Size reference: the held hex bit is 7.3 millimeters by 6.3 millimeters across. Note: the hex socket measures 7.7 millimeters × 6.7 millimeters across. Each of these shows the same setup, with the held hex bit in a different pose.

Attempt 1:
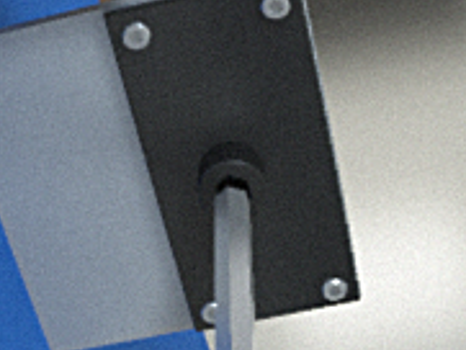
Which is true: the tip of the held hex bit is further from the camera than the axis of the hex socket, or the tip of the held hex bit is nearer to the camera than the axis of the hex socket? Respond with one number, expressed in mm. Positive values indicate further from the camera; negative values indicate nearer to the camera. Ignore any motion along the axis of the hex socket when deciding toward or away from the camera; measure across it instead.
0.0

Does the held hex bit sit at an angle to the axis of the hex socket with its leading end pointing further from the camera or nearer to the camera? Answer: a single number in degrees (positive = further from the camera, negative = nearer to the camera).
-6

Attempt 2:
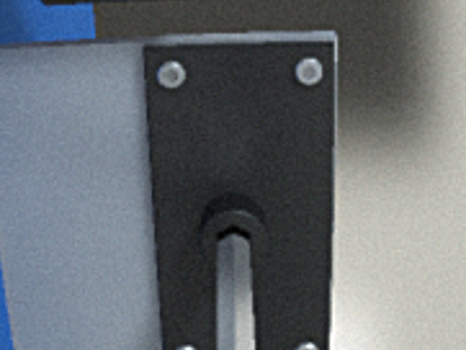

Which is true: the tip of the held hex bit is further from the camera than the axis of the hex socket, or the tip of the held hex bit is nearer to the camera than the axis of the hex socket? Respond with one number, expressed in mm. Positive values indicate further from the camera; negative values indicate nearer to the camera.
0.0

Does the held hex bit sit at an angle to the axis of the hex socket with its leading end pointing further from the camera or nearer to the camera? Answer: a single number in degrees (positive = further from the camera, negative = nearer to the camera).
0

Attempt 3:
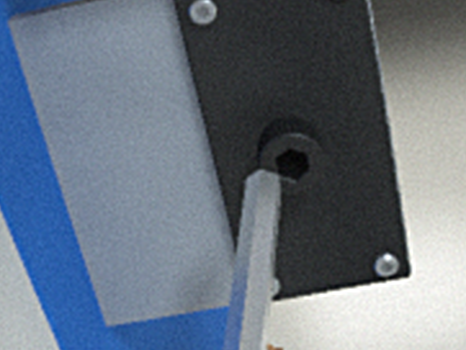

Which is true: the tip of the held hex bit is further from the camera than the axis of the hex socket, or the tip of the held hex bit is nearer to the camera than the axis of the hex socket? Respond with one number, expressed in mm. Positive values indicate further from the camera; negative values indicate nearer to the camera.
-2.3

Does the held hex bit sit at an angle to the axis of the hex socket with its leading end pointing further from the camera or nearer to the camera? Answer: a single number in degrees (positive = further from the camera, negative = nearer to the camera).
-11
